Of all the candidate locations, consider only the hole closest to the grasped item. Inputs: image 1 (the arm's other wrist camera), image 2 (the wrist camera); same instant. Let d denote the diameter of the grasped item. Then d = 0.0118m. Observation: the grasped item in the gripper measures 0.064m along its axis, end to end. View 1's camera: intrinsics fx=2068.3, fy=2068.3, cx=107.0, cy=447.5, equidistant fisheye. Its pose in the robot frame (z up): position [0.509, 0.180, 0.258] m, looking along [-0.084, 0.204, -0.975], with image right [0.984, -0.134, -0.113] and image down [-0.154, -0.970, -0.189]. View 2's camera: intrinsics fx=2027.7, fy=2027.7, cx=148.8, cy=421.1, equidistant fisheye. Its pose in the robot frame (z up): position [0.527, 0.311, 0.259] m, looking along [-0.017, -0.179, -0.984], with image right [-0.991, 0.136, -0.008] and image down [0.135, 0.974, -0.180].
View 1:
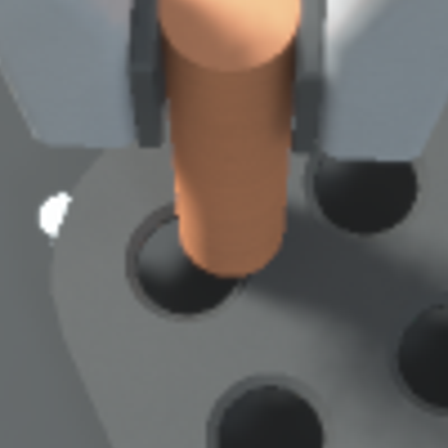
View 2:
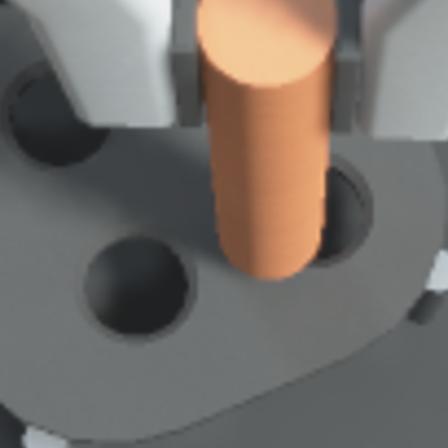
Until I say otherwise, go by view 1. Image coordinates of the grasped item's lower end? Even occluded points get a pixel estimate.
(231, 226)
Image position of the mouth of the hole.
(188, 261)
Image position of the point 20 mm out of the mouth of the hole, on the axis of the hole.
(173, 208)
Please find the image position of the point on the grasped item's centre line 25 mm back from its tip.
(230, 155)
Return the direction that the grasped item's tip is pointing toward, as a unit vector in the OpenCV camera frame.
[0.06, 0.18, 0.98]
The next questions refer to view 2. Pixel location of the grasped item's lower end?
(269, 229)
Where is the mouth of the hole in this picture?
(312, 208)
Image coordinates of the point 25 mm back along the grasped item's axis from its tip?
(268, 162)
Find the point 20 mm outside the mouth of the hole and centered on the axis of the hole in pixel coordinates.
(325, 155)
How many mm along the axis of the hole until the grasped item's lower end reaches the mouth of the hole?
2 mm
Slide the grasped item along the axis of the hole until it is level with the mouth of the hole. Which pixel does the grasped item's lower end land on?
(268, 235)
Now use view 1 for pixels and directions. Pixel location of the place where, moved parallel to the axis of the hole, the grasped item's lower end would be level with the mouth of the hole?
(232, 232)
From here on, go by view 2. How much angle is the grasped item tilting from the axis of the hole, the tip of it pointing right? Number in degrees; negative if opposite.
3
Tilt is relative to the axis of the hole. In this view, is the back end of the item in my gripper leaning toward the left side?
Yes
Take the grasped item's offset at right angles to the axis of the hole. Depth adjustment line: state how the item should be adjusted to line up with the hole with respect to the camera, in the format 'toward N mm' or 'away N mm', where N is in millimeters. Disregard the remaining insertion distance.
away 4 mm
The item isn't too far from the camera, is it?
No, it isn't.
